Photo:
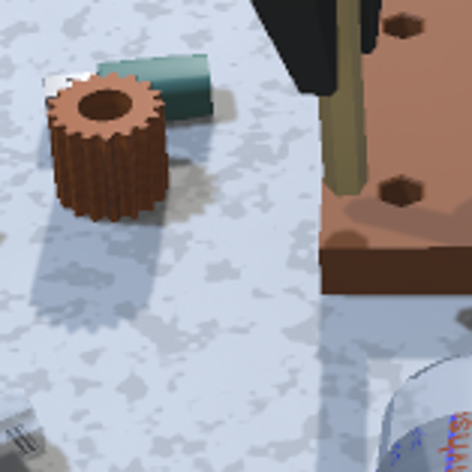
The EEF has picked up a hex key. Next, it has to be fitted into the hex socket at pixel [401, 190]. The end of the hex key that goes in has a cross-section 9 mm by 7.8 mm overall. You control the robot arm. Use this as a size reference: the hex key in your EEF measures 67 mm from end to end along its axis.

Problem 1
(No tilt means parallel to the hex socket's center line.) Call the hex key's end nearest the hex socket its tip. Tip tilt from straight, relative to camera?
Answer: 8° away from the camera.
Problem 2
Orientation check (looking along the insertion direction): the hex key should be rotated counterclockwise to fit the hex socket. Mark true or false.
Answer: True
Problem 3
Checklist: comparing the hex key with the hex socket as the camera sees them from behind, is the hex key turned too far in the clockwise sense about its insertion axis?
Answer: Yes
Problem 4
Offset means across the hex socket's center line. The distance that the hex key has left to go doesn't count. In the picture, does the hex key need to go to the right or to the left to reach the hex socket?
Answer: It needs to go to the right.
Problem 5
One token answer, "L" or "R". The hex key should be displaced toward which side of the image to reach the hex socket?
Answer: R
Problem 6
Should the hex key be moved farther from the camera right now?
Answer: Yes
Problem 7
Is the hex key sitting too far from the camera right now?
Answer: No
